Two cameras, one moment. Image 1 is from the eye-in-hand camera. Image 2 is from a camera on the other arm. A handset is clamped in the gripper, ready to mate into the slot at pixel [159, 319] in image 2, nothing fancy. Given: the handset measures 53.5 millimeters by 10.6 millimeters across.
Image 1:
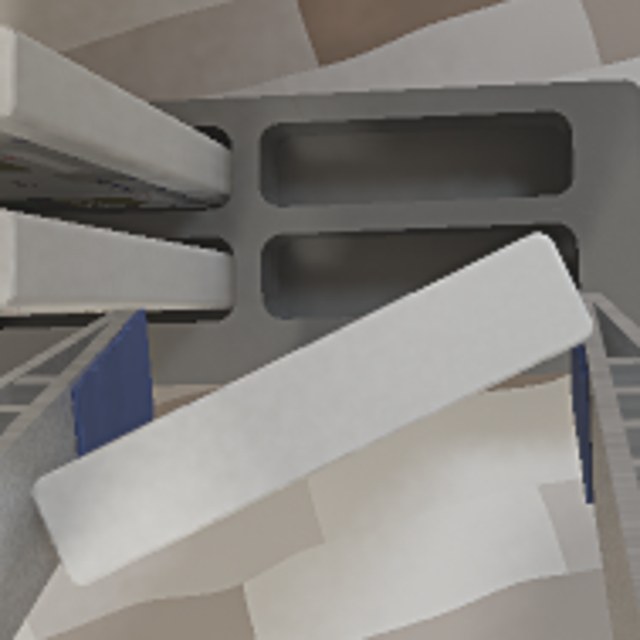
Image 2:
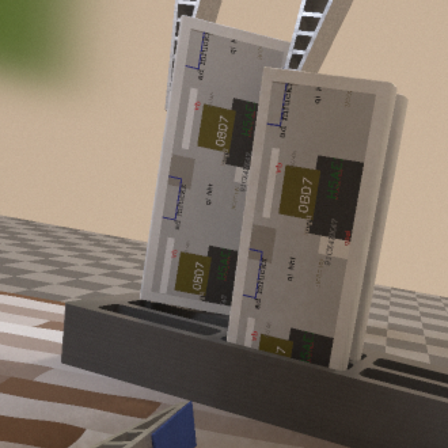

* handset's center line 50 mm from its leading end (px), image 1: (399, 350)
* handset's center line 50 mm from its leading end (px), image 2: (211, 209)
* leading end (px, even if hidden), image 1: (427, 332)
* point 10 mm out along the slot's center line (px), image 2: (161, 297)
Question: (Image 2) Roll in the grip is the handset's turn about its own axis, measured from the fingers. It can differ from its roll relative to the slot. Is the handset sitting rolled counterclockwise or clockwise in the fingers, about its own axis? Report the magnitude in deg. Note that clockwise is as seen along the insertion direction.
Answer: counterclockwise, 24°
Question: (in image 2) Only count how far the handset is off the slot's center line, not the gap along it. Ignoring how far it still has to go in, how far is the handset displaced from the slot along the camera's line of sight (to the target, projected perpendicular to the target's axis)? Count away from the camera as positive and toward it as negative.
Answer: +28 mm
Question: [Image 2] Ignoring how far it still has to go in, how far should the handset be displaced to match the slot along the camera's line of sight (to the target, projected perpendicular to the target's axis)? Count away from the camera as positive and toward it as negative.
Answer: -28 mm
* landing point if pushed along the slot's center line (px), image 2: (194, 310)
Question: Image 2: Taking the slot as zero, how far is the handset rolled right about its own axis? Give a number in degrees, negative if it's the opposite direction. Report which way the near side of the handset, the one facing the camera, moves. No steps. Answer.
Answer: 24
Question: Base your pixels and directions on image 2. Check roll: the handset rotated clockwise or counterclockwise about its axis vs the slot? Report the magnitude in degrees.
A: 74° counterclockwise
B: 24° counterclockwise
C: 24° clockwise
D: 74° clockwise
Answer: B
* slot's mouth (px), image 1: (414, 159)
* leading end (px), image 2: (195, 307)
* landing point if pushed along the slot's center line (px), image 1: (427, 332)
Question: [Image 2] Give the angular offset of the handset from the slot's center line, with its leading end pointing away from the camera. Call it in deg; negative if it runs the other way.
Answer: -1
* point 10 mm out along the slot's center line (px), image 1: (410, 153)
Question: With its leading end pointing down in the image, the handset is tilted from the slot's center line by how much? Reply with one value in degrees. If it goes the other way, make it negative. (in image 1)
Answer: -2
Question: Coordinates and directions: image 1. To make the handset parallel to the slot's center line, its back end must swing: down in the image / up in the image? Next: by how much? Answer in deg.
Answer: up, 2°
